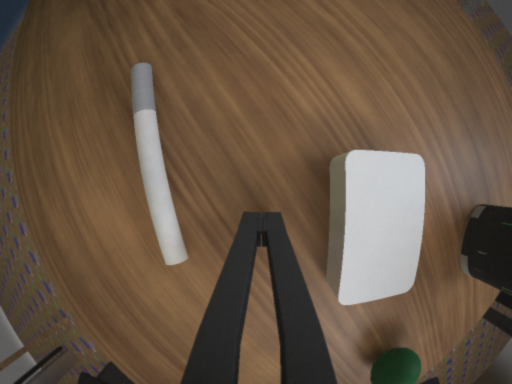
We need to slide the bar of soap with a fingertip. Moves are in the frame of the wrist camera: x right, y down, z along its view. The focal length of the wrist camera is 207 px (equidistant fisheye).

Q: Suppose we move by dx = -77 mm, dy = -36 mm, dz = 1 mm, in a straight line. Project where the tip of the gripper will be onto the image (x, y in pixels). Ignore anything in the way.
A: [142, 161]

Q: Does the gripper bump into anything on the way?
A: Yes.
